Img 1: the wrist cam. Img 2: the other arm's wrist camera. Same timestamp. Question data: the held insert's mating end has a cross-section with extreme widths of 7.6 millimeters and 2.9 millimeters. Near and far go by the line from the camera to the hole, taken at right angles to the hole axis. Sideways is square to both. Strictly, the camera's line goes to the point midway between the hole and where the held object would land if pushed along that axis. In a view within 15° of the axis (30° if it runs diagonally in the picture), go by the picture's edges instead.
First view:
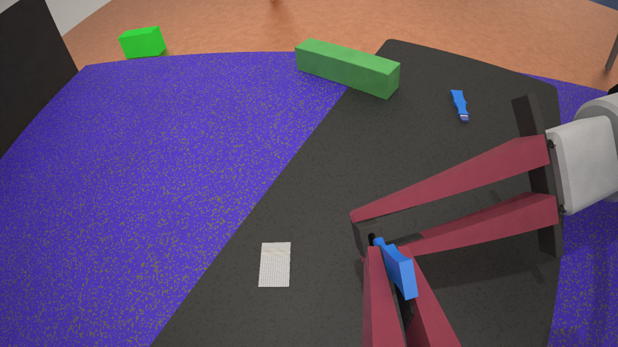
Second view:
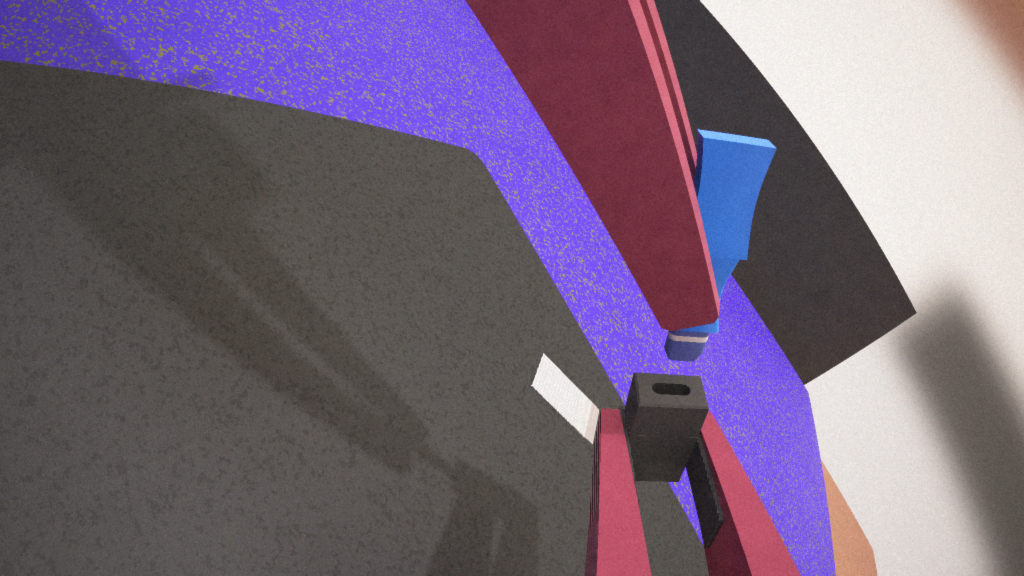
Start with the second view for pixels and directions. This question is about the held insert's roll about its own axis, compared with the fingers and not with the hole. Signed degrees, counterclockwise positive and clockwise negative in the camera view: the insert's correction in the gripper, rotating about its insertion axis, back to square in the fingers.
-16°
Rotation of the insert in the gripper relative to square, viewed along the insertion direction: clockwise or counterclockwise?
Counterclockwise
